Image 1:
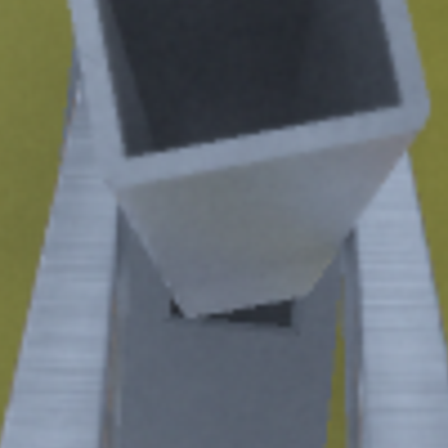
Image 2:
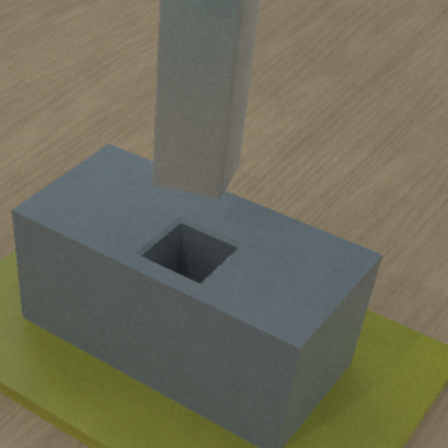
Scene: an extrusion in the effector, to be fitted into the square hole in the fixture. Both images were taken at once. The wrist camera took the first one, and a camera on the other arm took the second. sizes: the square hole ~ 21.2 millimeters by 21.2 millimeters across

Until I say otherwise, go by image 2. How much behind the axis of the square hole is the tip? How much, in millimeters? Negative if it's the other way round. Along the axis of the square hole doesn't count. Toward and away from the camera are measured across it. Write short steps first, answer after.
Tip at (196, 172), square hole at (190, 248)
Gap along the axis ≈ 26.2 mm
Pushed straight in, it lands at (190, 248)
Its miss has a component of 0.6 px away from the viewer
Scale that way ≈ 2.05 px/mm
Offset = 0.6 / 2.05 = 0.3 mm
Answer: 0.3
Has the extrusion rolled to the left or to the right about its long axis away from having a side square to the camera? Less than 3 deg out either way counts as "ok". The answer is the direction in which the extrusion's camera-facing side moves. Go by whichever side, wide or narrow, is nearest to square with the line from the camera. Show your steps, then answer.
Across its tip, its midline runs from (162, 165) to (231, 180)
Square to the camera, that would run from (160, 170) to (232, 175)
So it's rolled about 15° to the left
Answer: left
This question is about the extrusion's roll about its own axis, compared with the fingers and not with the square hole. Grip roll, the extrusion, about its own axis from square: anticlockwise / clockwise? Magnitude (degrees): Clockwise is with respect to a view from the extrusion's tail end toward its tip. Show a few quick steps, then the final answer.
Across its tip, its midline runs from (162, 165) to (231, 180)
Square in the fingers, that would run from (165, 162) to (228, 183)
So it's rolled about 11° anticlockwise
Answer: anticlockwise, 11 deg
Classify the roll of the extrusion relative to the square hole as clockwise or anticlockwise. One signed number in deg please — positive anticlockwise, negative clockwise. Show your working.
Across its tip, its midline runs from (162, 165) to (231, 180)
Matched to the square hole, that would run from (167, 161) to (227, 185)
So it's rolled about 16° anticlockwise
Answer: 16
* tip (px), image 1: (235, 242)
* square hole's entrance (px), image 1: (237, 259)
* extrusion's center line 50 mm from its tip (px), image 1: (236, 193)
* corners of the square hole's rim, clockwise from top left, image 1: (181, 193), (304, 204), (293, 326), (169, 315)
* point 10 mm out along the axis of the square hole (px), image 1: (237, 253)
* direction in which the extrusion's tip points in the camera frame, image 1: [0.09, 0.19, 0.98]
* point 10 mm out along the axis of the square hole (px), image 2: (192, 221)
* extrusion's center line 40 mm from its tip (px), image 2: (208, 31)
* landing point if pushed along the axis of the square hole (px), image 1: (235, 260)
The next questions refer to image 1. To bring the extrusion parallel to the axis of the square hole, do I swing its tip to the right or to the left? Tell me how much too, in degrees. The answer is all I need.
0 deg
